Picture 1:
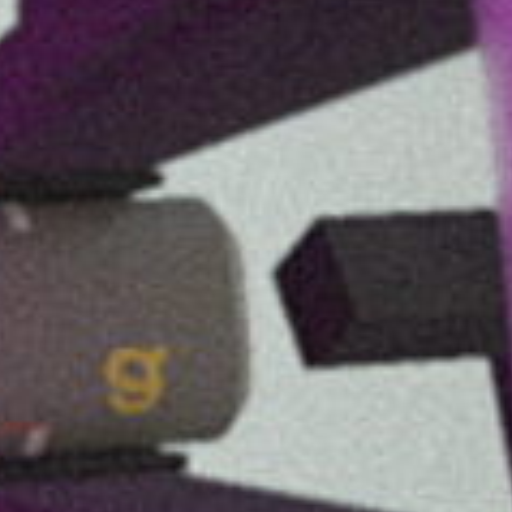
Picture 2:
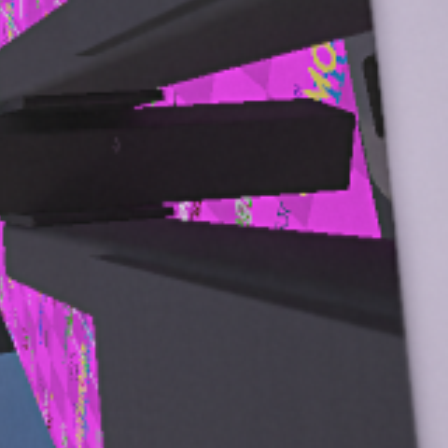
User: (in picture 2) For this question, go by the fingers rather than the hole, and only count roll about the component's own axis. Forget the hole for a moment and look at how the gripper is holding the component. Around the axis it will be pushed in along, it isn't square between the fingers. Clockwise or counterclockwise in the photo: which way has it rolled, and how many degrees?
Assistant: clockwise, 18 degrees
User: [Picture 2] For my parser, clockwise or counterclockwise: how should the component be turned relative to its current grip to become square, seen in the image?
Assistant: counterclockwise
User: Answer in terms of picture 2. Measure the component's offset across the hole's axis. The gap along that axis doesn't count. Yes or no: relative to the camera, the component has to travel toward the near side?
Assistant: Yes
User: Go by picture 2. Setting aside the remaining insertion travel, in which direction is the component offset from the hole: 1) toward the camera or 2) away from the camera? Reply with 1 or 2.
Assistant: 2
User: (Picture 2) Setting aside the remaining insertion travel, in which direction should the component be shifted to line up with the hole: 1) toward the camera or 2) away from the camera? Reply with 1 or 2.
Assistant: 1
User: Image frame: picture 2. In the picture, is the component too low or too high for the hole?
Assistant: It's too low in the picture.
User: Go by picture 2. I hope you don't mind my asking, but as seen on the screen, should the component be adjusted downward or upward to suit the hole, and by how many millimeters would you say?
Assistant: Upward, 6.8 mm
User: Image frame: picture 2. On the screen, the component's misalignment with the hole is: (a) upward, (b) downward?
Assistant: (b) downward
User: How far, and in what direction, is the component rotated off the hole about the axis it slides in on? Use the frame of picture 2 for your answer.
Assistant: 26 degrees clockwise
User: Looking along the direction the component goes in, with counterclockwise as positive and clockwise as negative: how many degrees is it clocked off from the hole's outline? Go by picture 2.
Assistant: -26°
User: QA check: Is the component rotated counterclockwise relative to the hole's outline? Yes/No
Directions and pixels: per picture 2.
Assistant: No
